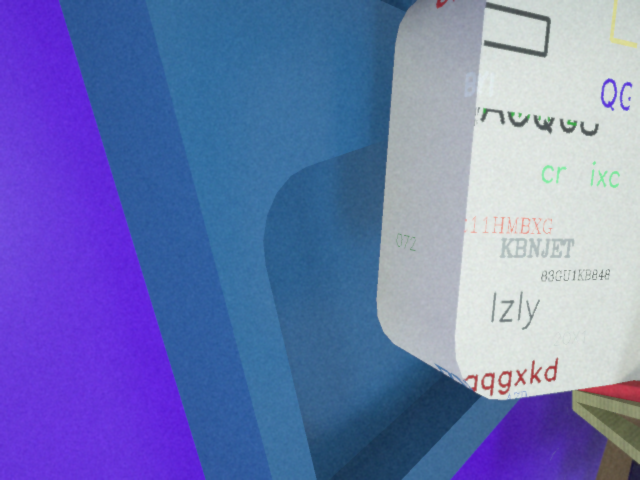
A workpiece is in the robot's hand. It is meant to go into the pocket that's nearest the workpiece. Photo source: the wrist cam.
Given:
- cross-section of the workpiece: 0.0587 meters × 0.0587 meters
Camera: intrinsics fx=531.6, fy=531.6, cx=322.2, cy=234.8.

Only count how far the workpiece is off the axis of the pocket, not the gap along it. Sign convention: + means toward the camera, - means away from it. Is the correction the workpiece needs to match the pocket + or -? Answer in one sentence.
The correction is +.
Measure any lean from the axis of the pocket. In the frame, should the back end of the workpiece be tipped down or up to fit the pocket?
up
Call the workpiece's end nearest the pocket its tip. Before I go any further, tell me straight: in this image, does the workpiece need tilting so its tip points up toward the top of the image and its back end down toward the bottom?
No
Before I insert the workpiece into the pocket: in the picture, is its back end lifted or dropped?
Dropped
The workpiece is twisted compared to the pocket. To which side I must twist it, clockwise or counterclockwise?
Counterclockwise
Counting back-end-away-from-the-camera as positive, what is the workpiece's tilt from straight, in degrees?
-20 degrees
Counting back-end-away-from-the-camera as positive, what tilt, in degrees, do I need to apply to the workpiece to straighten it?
20 degrees
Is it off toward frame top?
Yes
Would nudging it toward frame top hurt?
Yes
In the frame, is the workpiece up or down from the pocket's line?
It's up from the line in the frame.
